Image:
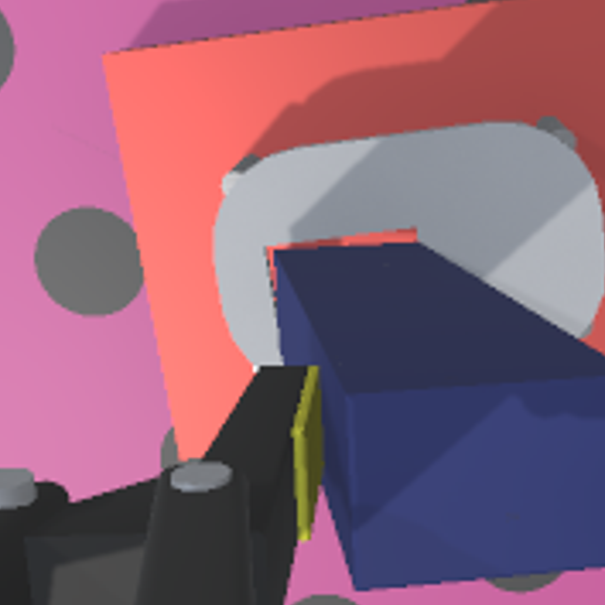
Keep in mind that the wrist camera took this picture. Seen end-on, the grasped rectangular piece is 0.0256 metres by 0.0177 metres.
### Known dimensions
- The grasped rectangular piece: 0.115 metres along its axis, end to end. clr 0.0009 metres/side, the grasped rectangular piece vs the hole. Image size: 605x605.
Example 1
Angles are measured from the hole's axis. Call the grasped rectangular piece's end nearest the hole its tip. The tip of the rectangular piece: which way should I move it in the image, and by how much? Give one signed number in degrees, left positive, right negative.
-9.3°
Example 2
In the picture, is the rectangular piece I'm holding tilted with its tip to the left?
Yes
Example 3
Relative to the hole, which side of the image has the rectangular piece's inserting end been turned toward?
Left
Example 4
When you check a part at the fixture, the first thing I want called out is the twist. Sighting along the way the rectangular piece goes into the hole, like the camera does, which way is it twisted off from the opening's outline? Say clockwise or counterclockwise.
clockwise
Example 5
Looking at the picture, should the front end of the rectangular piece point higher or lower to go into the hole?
higher
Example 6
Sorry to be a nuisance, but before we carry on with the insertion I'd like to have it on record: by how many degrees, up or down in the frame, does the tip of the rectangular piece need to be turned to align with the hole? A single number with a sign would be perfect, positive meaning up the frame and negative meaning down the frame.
+5.4°
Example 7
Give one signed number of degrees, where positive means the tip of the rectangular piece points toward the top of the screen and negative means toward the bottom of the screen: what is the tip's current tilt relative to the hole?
-5.4
